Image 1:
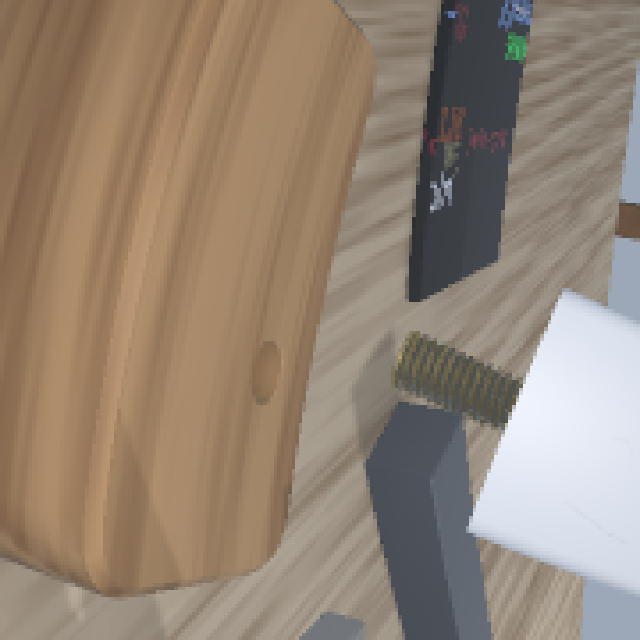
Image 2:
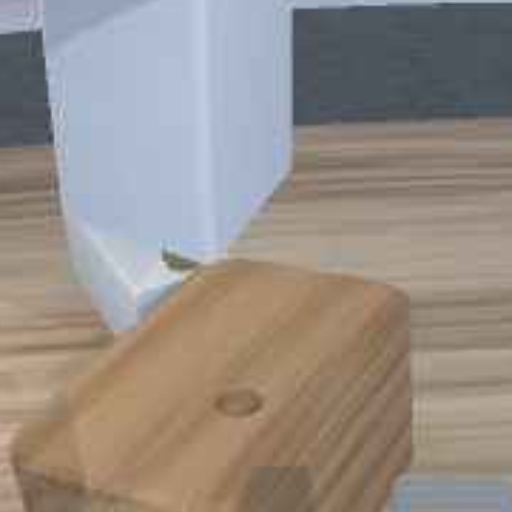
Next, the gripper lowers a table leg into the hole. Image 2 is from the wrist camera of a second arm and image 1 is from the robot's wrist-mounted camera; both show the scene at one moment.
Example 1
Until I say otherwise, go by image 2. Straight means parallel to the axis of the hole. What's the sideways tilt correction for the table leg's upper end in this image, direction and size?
Left, 2°

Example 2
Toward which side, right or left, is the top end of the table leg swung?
right

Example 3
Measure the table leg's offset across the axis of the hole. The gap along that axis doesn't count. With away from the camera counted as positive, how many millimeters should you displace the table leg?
-10.9 mm

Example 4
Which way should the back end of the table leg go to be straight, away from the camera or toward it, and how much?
Away from the camera, 17 degrees.

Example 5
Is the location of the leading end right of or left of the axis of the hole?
left

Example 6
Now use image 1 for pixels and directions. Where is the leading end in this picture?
(402, 357)

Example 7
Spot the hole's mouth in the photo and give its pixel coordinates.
(267, 372)

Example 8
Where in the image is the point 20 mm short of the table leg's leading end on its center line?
(546, 420)

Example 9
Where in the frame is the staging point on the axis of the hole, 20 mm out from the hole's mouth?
(391, 398)

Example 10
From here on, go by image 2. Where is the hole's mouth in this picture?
(240, 401)

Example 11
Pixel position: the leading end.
(184, 258)

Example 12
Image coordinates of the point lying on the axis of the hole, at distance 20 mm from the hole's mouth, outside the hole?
(229, 306)

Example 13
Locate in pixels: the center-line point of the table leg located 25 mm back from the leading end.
(176, 147)

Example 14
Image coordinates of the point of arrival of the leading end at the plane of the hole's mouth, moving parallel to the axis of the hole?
(199, 375)

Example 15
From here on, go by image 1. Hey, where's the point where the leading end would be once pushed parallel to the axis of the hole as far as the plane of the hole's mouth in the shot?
(236, 324)

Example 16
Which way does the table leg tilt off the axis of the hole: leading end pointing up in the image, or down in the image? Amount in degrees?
13° up

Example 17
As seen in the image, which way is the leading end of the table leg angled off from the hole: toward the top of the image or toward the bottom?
top
